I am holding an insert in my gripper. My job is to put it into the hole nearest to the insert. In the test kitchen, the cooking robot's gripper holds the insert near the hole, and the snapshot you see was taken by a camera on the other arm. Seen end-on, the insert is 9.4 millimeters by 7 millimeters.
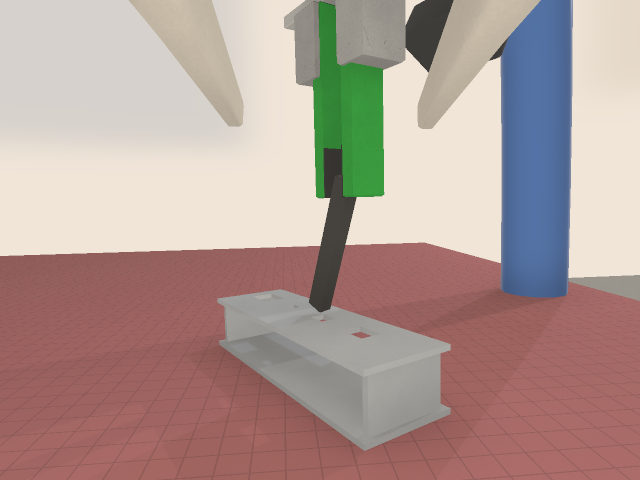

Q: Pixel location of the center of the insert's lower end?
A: [319, 306]
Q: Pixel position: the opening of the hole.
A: [322, 317]
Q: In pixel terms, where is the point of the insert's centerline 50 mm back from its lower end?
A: [338, 219]
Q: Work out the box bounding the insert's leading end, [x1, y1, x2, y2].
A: [309, 300, 328, 312]
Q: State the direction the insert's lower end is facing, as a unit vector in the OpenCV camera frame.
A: [-0.18, 0.88, 0.45]
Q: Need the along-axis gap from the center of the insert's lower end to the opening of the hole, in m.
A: 0.0038 m
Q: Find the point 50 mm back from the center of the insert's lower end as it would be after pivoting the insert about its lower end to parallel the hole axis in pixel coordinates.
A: [316, 209]
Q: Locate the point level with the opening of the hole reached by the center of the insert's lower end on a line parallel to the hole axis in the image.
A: [319, 313]
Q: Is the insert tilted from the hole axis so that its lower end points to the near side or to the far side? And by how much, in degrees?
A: Far side, 22°
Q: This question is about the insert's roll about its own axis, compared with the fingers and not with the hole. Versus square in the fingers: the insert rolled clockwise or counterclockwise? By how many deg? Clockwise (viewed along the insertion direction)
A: Counterclockwise, 7°
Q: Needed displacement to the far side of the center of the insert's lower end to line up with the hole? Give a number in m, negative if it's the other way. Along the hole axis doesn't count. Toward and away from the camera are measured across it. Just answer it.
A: -0.0084
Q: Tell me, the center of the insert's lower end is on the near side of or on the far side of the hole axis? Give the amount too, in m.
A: Far side, 0.0084 m
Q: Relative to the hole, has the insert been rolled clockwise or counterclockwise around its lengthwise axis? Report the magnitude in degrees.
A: Counterclockwise, 7°
